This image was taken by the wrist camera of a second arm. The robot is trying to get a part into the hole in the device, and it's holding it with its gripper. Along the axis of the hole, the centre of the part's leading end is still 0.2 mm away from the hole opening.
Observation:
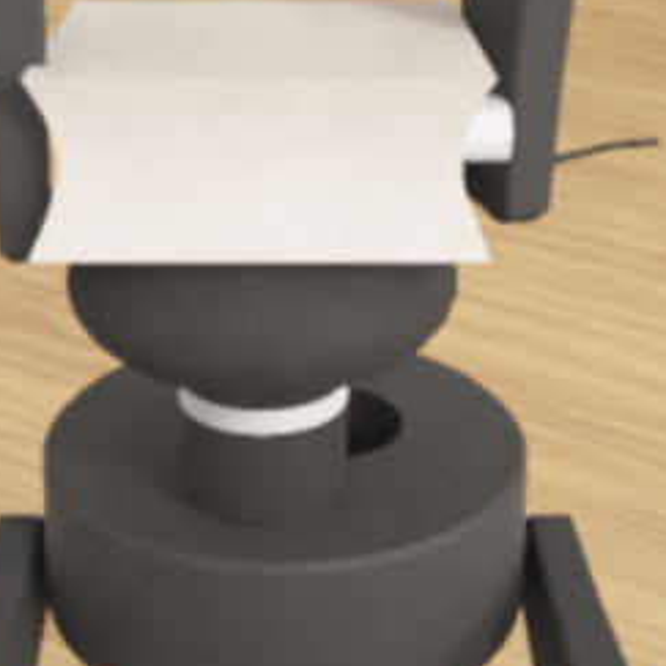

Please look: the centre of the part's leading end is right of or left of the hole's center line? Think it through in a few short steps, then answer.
Tip at (263, 484), hole at (324, 419)
Gap along the axis ≈ 0.2 mm
Pushed straight in, it lands at (263, 485)
Its miss has a component of 61.0 px left
Scale that way ≈ 8.57 px/mm
Offset = 61.0 / 8.57 = 7.1 mm
=> Left
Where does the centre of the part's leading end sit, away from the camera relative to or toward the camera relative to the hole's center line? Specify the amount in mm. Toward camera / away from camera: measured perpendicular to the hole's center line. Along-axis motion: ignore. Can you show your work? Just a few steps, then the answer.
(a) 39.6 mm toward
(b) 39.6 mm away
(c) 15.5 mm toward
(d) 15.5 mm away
Tip at (263, 484), hole at (324, 419)
Gap along the axis ≈ 0.2 mm
Pushed straight in, it lands at (263, 485)
Its miss has a component of 65.5 px toward the camera
Scale that way ≈ 4.23 px/mm
Offset = 65.5 / 4.23 = 15.5 mm
=> c
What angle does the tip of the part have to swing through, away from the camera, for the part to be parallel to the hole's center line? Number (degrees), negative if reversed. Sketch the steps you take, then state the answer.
If it were straight, the part would be seen about 60° from end-on
It's seen about 60° from end-on
Its back end leans 60 - 60 = 0°
=> 0
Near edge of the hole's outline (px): (326, 459)
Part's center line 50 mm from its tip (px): (261, 47)
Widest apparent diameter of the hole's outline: 157 px
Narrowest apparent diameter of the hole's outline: 74 px
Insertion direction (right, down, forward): [0.00, 0.97, 0.23]
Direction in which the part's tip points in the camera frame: [0.00, 0.97, 0.23]
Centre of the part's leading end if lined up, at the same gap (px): (324, 418)
